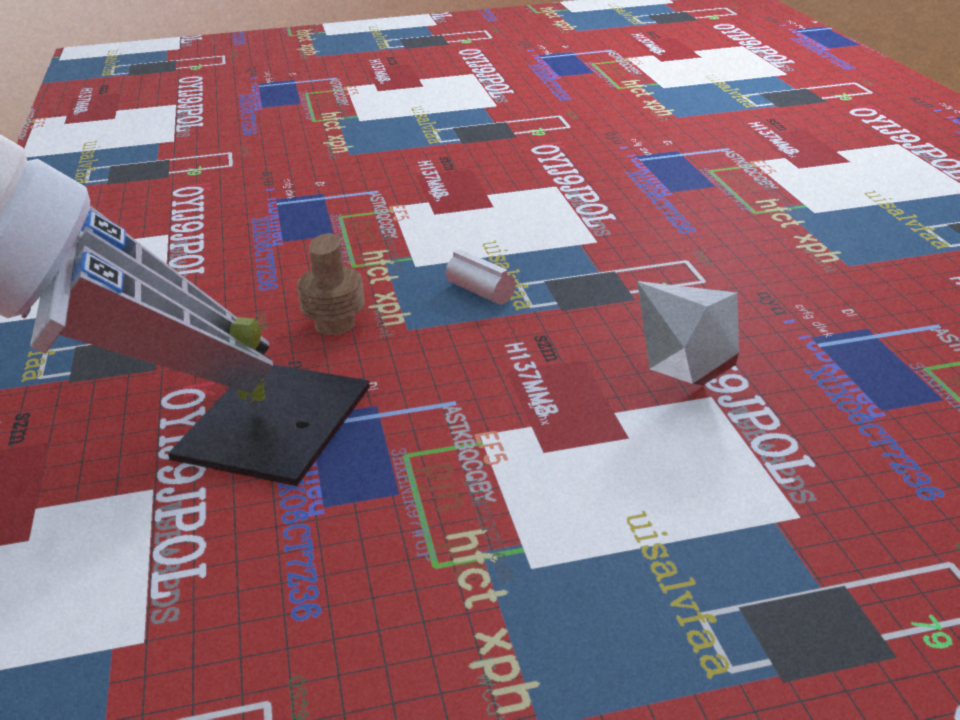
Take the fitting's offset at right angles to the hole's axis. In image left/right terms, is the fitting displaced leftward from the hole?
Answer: Yes

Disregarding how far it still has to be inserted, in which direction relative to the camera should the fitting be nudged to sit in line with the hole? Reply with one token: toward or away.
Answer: toward

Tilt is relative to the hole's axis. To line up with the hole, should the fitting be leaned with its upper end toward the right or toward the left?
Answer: Its upper end should be leaned toward the left.

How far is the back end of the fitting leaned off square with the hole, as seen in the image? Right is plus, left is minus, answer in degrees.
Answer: 4°

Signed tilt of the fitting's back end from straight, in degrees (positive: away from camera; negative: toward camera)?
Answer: +5°
